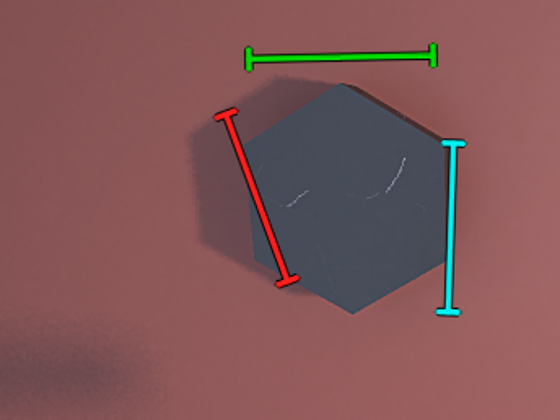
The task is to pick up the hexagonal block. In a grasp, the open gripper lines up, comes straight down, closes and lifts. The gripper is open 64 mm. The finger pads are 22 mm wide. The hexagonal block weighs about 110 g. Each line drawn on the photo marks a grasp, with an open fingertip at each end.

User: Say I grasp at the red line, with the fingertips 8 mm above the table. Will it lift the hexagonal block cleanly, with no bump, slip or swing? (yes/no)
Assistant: no
